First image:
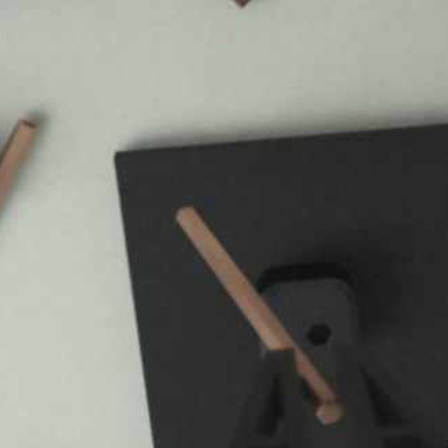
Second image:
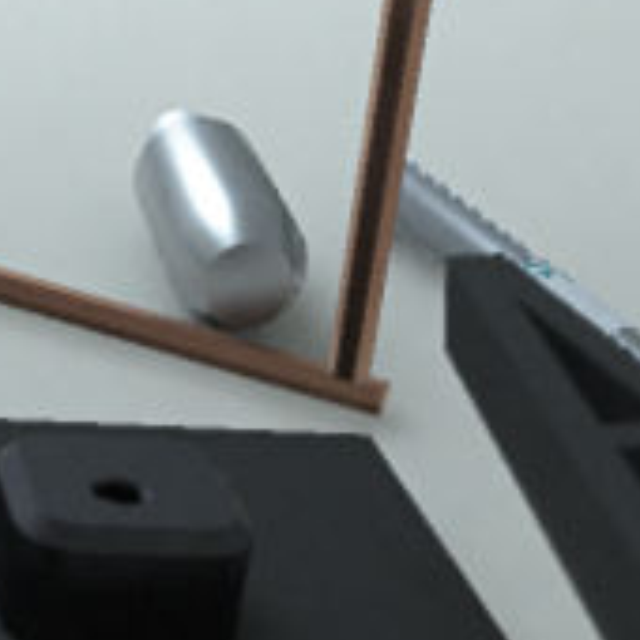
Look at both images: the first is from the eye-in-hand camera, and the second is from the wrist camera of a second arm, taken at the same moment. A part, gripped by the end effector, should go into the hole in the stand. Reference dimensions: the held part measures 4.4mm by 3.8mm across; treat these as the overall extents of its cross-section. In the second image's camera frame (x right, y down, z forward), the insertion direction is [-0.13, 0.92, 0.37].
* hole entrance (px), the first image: (320, 335)
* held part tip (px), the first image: (186, 216)
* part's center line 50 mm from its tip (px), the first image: (276, 337)
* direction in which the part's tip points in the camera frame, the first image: [-0.37, -0.48, 0.79]
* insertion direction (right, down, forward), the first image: [-0.07, -0.40, 0.91]
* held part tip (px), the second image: (348, 370)
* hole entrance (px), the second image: (119, 490)
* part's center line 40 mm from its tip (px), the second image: (400, 43)
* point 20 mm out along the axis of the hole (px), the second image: (153, 284)
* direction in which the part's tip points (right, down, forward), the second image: [-0.03, 0.76, 0.65]
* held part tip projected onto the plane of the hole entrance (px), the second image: (345, 385)
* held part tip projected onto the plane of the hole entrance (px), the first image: (186, 213)

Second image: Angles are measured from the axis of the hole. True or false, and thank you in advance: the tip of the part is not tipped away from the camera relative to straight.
False

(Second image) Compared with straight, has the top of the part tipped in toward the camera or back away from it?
It has tipped 19 degrees in toward the camera.

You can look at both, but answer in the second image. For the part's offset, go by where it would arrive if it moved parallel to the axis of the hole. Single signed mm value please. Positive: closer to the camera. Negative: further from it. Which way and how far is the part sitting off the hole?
-33.1

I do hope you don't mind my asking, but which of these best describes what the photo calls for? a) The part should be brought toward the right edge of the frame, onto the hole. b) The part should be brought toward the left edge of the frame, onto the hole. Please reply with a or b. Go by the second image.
b

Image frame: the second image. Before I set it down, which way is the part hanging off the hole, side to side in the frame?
Right

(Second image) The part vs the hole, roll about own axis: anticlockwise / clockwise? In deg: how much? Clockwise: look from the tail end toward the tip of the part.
clockwise, 1°

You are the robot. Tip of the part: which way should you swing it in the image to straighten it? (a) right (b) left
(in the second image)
b

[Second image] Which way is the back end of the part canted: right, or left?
It's canted left.
